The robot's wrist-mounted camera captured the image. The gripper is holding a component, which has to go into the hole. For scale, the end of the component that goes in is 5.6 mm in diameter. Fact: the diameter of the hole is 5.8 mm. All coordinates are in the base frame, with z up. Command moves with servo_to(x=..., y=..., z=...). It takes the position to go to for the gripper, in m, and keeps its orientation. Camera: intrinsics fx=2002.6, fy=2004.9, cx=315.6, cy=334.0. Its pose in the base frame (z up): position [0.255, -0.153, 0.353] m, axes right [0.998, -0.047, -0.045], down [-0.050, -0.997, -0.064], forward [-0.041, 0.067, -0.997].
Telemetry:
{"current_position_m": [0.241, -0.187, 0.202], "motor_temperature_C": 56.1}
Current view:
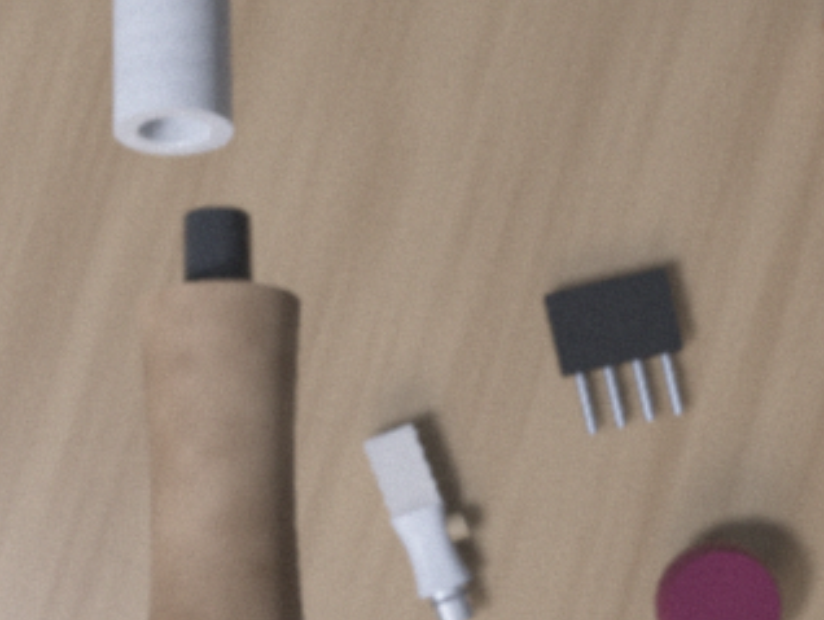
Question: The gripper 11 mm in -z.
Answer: servo_to(x=0.241, y=-0.187, z=0.191)
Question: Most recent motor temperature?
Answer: 56.1 C
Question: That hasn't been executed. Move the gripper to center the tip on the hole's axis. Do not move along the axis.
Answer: servo_to(x=0.238, y=-0.187, z=0.202)
